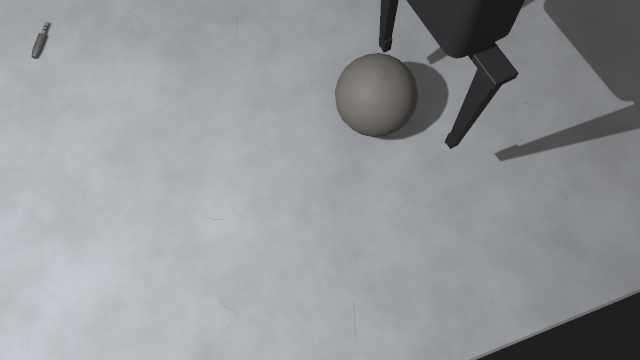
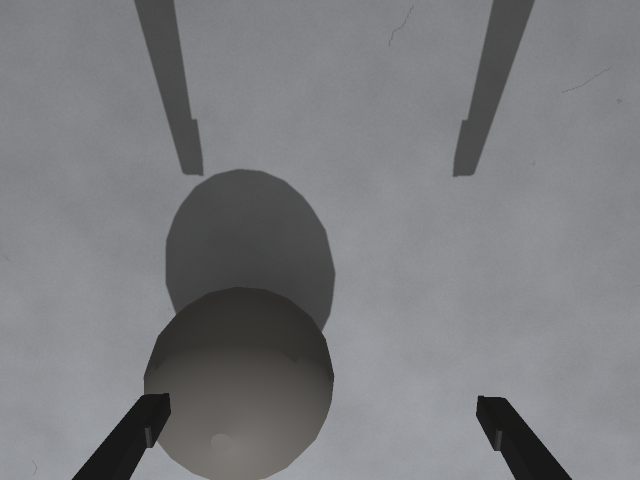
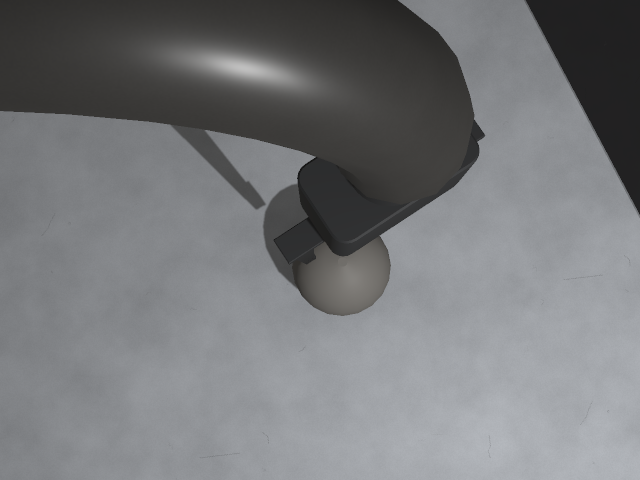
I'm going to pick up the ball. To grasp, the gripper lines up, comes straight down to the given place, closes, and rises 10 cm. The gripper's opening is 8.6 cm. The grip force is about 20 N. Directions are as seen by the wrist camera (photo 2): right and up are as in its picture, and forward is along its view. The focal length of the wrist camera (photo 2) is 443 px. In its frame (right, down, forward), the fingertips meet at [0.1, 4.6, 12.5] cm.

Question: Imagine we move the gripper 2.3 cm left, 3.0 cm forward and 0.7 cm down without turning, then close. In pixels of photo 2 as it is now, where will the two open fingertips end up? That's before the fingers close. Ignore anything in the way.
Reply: [133, 390] and [379, 392]

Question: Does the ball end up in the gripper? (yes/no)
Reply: yes
